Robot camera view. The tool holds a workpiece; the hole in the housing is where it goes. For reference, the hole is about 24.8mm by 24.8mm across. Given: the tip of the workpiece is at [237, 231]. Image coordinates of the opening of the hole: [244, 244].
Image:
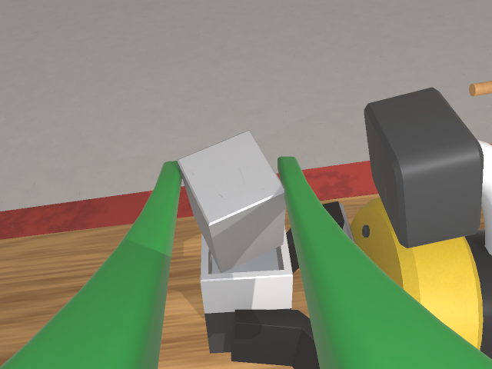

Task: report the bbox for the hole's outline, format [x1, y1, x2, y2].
[208, 218, 284, 274]
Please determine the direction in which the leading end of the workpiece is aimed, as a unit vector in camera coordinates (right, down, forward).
[0.05, 0.50, 0.87]
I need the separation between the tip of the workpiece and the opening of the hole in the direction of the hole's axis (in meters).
0.0056 m
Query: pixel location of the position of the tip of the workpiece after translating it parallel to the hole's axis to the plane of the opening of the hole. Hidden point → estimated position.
[238, 242]
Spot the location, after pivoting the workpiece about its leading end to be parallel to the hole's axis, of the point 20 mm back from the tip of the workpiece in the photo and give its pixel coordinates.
[235, 185]
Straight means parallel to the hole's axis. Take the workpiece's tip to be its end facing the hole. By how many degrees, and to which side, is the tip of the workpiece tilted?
2° to the right
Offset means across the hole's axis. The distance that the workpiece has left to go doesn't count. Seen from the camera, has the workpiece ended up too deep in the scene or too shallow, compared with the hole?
Too deep
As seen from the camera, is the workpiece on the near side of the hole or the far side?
far
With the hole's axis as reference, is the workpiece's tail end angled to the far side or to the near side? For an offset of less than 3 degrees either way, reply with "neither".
Near side
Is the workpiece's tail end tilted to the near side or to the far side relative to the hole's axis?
Near side
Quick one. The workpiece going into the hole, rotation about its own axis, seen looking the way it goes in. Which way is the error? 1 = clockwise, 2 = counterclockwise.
2
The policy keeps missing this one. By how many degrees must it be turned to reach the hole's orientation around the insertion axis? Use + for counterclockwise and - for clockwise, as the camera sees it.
-22°
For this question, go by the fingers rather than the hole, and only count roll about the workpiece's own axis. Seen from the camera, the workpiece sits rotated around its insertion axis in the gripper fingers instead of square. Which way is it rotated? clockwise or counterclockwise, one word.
counterclockwise
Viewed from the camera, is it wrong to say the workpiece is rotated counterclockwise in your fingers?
No
